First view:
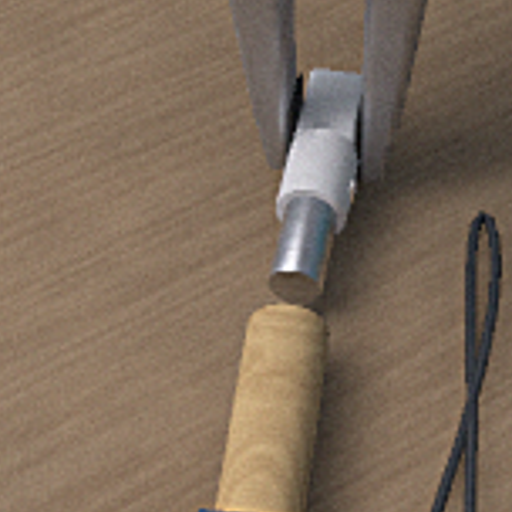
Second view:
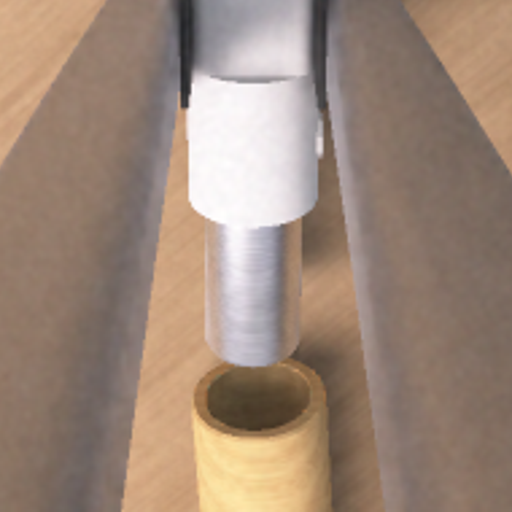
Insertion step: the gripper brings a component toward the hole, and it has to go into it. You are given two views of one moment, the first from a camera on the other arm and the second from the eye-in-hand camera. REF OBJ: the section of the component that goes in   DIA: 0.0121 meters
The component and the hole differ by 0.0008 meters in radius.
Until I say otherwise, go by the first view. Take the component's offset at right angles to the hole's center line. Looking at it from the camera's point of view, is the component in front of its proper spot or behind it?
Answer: front
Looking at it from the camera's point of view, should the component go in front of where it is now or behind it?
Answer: behind
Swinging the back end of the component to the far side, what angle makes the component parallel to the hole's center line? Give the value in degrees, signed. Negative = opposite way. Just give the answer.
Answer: 0
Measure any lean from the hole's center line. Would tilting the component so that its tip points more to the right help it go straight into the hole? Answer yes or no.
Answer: yes
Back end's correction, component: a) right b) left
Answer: b
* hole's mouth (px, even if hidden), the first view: (288, 328)
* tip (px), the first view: (293, 287)
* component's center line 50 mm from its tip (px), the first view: (333, 118)
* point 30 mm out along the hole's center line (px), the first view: (305, 220)
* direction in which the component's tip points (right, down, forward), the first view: [-0.17, 0.87, -0.46]
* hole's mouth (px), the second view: (258, 394)
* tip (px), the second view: (253, 338)
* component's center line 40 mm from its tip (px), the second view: (253, 46)
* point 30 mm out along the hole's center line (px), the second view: (244, 187)
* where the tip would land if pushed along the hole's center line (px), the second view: (257, 403)
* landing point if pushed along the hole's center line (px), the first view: (288, 323)
